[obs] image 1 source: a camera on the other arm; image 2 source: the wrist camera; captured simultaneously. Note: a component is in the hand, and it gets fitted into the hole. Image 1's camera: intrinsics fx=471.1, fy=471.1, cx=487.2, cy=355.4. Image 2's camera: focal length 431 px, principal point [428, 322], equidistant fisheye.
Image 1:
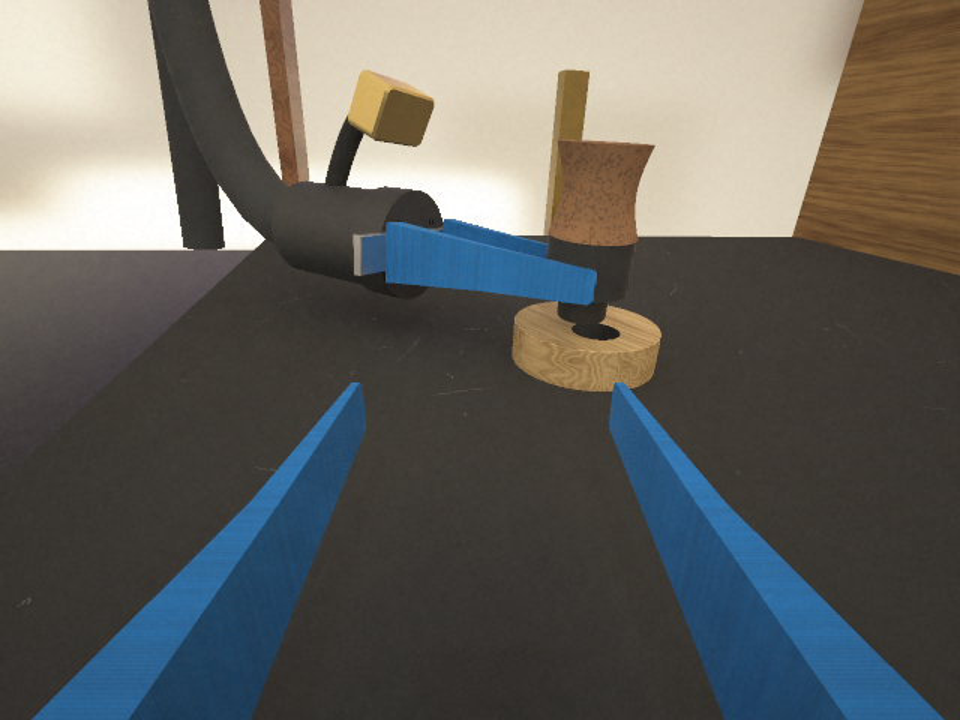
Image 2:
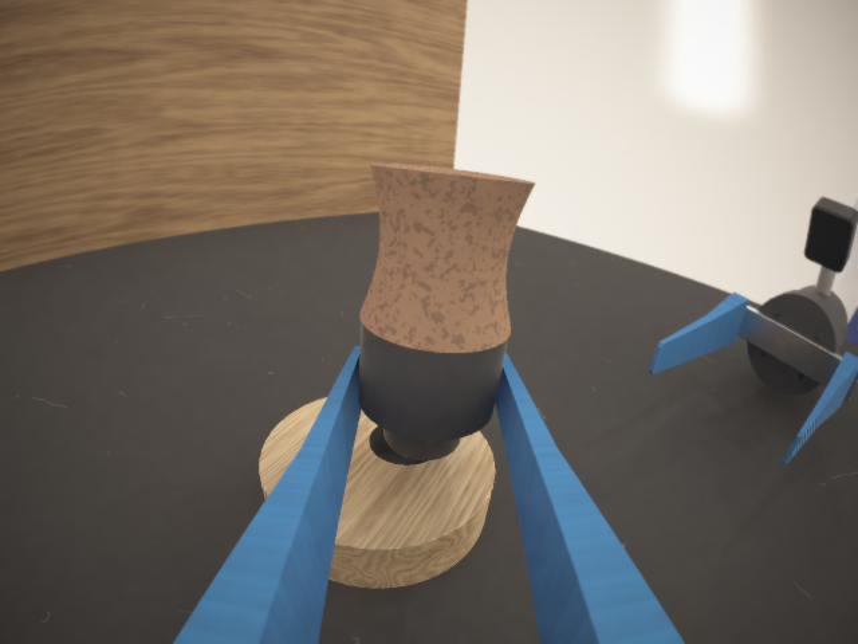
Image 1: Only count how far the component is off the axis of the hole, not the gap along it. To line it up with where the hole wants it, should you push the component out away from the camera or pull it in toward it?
Push out
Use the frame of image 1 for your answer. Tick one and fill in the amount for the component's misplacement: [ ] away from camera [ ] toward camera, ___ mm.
Toward camera, 4 mm
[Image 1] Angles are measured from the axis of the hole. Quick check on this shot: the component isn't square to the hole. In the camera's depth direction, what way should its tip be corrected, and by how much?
Toward the camera, 1.9°
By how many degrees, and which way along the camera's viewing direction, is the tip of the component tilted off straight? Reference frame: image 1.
1.9° away from the camera
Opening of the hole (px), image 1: [595, 331]
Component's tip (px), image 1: [580, 316]
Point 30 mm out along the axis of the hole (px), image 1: [603, 281]
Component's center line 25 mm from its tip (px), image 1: [586, 273]
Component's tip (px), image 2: [421, 436]
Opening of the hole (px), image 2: [405, 440]
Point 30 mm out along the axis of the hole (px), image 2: [409, 374]
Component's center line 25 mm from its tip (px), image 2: [428, 377]
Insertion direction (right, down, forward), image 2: [-0.07, 0.92, 0.40]
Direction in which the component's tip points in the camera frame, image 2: [-0.10, 0.92, 0.38]
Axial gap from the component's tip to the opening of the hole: 9 mm
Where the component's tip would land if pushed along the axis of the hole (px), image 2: [420, 456]
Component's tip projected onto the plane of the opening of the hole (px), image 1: [578, 331]
